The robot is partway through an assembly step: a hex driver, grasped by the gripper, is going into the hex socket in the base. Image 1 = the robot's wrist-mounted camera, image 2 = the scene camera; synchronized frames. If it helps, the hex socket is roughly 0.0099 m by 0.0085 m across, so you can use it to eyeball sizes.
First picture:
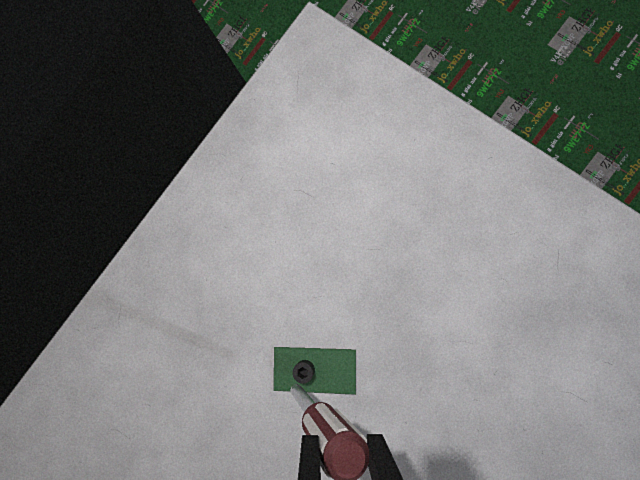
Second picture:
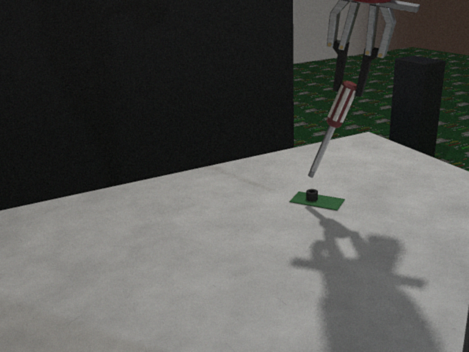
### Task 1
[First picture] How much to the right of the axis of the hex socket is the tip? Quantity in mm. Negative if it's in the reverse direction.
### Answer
-0.3
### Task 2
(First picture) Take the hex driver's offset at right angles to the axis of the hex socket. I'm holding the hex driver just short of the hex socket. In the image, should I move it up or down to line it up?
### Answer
up
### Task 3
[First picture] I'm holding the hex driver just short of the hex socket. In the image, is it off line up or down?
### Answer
down
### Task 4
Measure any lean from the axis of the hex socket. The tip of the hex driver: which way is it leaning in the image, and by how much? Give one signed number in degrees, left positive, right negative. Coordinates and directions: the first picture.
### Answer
21°
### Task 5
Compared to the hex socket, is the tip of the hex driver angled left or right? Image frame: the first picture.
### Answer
Left.
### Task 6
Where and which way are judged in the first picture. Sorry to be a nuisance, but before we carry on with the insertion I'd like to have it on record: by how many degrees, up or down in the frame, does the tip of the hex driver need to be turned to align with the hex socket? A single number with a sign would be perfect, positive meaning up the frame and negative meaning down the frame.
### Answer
+3°
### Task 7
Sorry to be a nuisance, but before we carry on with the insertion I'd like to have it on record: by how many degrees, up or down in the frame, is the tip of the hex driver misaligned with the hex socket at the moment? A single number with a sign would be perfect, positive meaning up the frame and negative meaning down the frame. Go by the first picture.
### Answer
-3°
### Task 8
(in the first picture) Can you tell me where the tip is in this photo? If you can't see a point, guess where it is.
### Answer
(295, 389)
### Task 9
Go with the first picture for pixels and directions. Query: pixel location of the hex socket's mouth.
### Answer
(302, 373)
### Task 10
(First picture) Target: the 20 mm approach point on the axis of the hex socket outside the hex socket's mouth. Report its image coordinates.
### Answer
(297, 379)
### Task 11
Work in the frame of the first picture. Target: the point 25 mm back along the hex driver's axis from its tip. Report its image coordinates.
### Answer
(301, 396)
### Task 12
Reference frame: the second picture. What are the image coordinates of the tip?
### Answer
(310, 176)
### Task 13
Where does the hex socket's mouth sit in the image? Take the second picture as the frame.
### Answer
(312, 191)
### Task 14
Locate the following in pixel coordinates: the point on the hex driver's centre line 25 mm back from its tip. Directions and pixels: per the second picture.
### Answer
(317, 161)
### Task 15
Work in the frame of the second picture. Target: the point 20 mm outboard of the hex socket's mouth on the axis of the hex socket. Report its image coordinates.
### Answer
(312, 178)
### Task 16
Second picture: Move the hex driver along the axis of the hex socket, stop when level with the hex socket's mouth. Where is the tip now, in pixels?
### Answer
(310, 193)
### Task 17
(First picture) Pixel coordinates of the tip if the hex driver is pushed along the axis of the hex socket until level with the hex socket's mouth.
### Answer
(302, 380)
